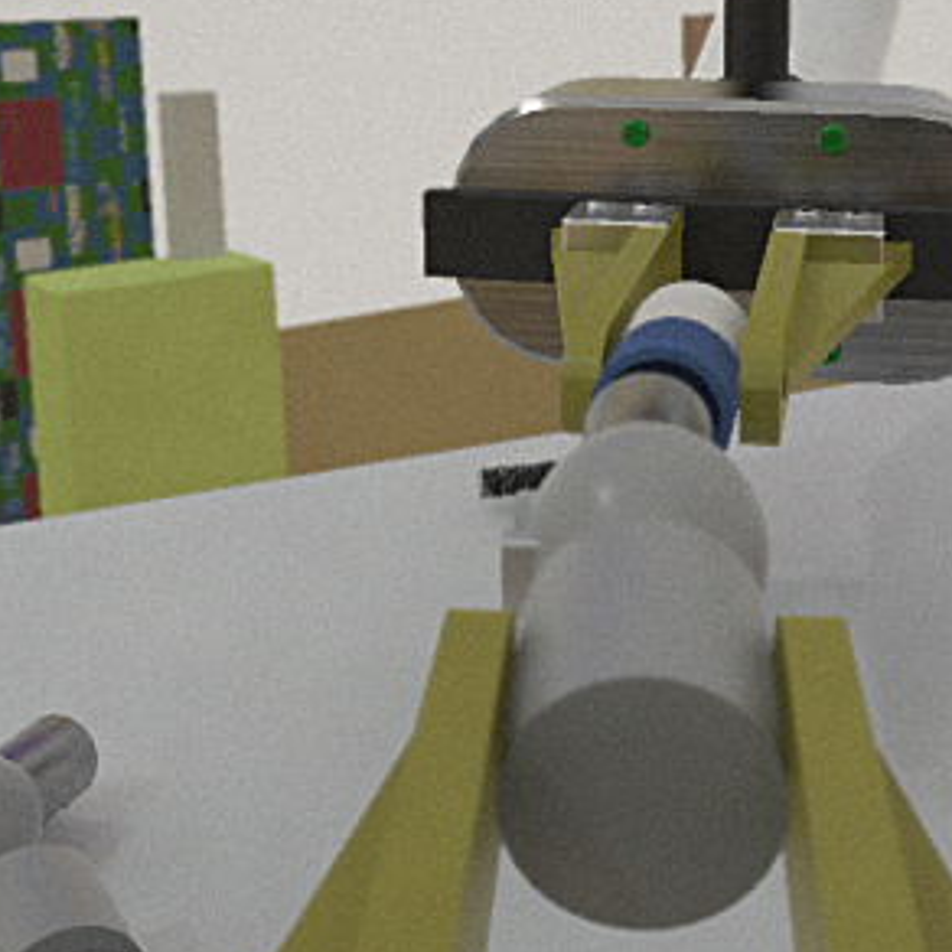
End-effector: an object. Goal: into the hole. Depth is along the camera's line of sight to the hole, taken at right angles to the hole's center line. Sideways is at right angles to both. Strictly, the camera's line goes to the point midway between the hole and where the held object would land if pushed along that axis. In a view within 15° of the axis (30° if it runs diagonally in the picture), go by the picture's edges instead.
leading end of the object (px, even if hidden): (647, 430)
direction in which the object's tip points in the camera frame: [0.02, -0.24, 0.97]
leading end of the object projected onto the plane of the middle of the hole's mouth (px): (662, 395)

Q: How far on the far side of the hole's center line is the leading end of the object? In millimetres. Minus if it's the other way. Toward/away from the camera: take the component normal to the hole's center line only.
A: -2

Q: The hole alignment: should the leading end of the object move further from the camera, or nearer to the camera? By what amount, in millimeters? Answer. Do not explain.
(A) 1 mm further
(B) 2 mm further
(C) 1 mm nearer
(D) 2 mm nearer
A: B

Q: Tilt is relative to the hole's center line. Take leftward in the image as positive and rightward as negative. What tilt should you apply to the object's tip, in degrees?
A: -9°

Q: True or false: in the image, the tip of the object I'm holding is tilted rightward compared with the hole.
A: False

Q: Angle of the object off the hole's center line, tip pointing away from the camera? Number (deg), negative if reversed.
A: -3

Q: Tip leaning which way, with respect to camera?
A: Toward the camera.
